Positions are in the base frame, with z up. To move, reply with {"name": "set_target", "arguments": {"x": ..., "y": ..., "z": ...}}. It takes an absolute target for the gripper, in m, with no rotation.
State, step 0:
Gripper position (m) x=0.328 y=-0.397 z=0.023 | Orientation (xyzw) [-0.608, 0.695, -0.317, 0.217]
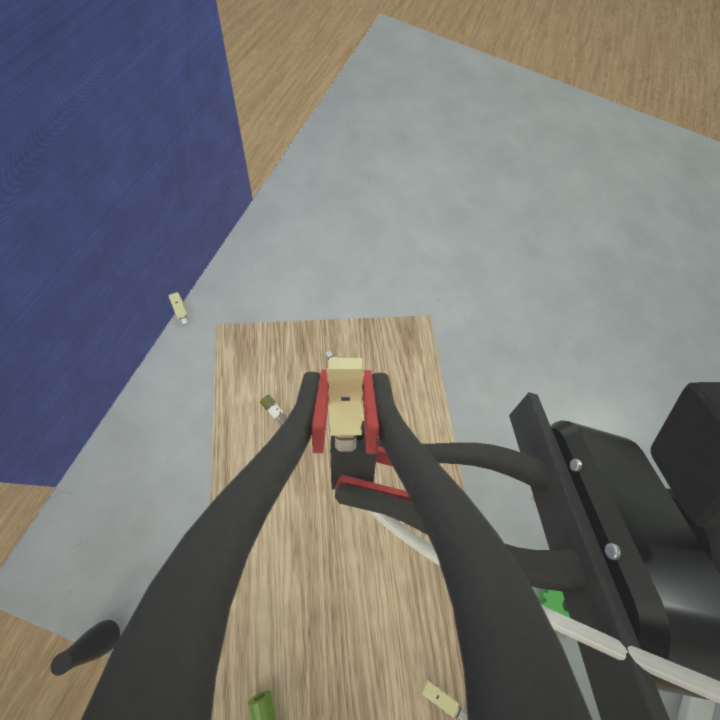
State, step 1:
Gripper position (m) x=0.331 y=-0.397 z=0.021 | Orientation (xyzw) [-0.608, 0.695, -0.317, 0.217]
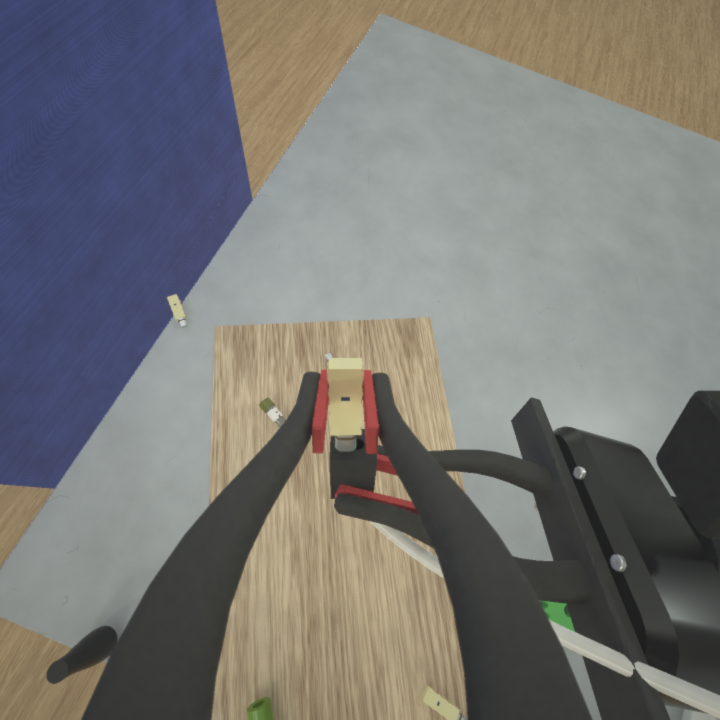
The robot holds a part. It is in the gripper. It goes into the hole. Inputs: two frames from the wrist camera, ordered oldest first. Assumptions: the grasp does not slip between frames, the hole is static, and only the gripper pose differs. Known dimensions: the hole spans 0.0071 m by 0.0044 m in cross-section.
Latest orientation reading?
[-0.608, 0.695, -0.317, 0.217]
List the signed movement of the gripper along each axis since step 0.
x=0.003 y=0.000 z=-0.002
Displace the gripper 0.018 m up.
{"name": "set_target", "arguments": {"x": 0.331, "y": -0.397, "z": 0.039}}
